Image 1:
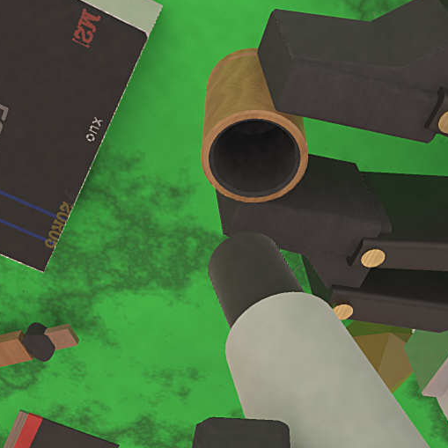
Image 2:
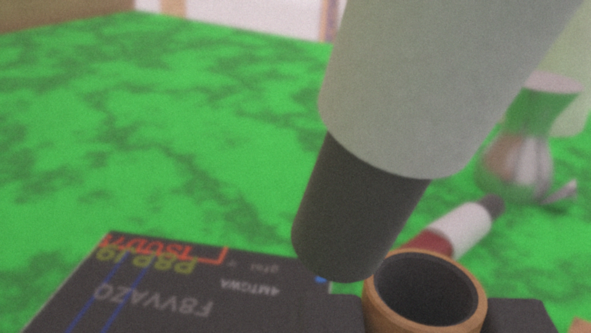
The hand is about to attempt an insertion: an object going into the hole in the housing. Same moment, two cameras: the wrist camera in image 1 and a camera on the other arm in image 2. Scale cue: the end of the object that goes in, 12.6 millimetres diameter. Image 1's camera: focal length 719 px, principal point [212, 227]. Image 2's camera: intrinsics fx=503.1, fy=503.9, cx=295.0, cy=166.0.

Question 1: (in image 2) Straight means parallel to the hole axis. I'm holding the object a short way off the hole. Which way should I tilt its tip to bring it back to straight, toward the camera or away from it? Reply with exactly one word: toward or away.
toward
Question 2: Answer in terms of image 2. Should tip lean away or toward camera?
toward
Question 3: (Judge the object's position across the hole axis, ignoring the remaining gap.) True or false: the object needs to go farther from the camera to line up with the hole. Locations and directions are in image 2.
True
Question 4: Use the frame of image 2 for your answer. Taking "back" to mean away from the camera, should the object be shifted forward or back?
back
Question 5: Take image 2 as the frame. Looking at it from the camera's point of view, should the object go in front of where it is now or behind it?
behind
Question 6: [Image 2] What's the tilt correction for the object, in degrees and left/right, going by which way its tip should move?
13.4° right
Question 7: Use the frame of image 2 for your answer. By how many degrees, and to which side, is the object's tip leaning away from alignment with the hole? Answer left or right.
13.4 degrees, left
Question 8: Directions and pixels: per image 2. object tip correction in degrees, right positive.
13.4
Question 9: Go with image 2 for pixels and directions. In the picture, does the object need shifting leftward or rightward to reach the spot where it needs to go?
It needs shifting rightward.
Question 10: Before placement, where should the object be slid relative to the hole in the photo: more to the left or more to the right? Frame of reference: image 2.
It should be slid more to the right.
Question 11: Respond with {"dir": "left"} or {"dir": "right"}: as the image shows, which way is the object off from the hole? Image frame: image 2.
{"dir": "left"}
